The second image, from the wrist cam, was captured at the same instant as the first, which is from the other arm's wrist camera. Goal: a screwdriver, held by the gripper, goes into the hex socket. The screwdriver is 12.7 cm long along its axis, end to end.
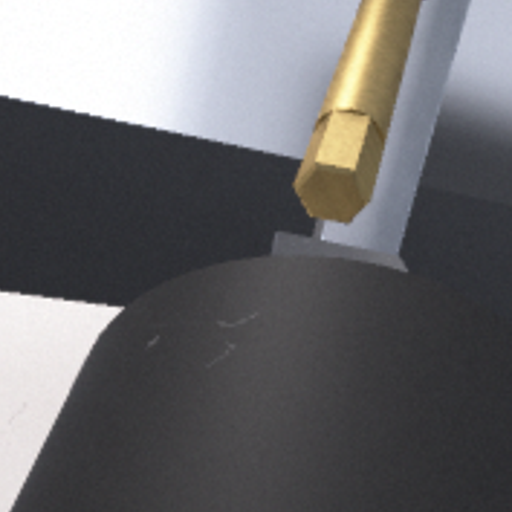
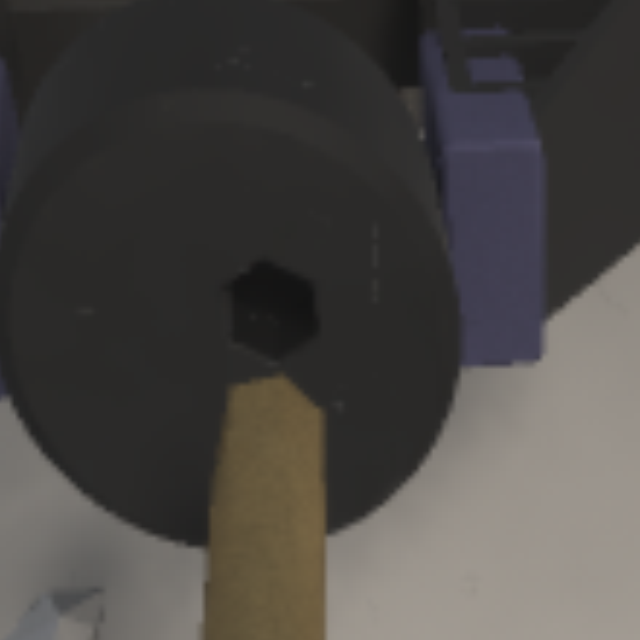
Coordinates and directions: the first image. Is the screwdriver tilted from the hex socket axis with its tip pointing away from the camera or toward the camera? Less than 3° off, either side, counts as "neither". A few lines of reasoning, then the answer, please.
Tip at [331, 196]
30 mm back along its center line: [376, 51]
If it were straight, that would be at [369, 53]
The difference has a component of 3.3 px toward the camera
At about 7.77 px/mm, that's 3.3 / 7.77 = 0.4 mm
Its back end leans asin(0.4 / 30) = 1° that way, so its tip points away from the camera
Answer: neither
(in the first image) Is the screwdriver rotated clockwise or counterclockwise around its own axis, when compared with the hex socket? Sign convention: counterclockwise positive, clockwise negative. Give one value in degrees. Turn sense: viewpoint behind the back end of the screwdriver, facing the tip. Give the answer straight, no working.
-20
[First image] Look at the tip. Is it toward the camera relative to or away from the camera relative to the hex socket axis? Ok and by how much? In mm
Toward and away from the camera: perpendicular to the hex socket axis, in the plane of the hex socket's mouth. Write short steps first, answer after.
The first image: tip at [331, 196], hex socket at [286, 409]
The second image: tip at [271, 421], hex socket at [270, 313]
Let g be the gap along the axis, d the offset away from the first image's camera, and s the offset to the right in the first image
s ≈ -0.8 mm
In the first image it looks 20.3 mm out along the axis: 0.75 g - 0.66 d = 20.3
In the second image it looks 7.0 mm out along the axis: 0.38 g + 0.86 d + 0.35 s = 7.0
Solving: g = 24.9 mm, d = -2.5 mm
Answer: 2.5 mm toward
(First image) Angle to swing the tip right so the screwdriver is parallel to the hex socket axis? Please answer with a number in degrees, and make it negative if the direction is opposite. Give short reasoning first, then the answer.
Tip at [331, 196]
30 mm back along its center line: [376, 51]
If it were straight, that would be at [369, 53]
The difference has a component of 6.7 px right
At about 8.61 px/mm, that's 6.7 / 8.61 = 0.8 mm
Its back end leans asin(0.8 / 30) = 2° that way, so its tip points left
Answer: 2
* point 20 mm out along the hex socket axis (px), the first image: [326, 250]
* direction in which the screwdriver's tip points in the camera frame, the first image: [-0.06, 0.66, -0.75]
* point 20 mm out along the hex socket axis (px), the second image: [274, 427]
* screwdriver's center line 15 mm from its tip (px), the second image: [268, 526]
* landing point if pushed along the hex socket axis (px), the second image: [266, 279]
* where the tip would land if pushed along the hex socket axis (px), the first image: [281, 385]
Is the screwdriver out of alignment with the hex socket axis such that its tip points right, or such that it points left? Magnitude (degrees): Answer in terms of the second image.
2° right
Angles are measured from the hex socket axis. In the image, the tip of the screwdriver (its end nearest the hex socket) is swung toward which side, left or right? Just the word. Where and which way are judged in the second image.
right
